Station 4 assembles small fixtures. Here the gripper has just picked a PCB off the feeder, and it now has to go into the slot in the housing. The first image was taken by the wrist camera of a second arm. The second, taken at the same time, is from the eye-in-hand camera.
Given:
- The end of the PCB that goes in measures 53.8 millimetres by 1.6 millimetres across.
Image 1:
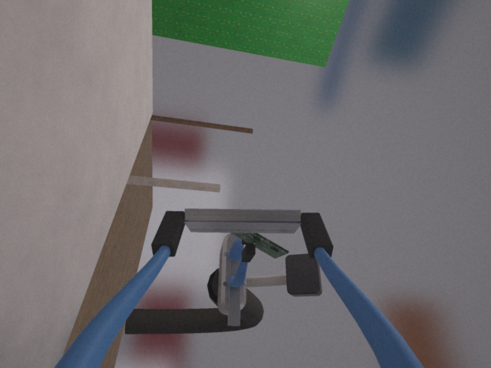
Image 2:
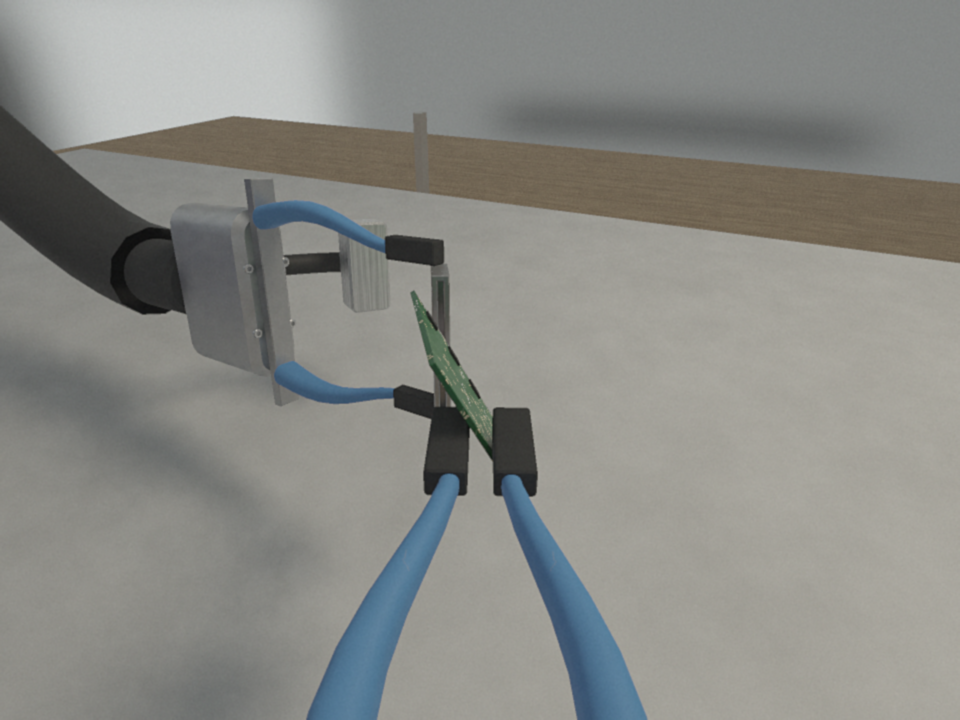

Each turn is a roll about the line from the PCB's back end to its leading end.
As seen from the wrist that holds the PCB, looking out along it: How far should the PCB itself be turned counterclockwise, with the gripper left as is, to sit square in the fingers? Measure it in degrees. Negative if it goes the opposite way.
-29
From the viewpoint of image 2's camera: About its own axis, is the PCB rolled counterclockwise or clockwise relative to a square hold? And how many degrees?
29° counterclockwise
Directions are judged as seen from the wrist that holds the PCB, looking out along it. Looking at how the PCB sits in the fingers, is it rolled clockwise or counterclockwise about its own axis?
counterclockwise
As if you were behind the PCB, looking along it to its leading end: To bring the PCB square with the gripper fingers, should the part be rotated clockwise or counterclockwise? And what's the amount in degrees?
29° clockwise
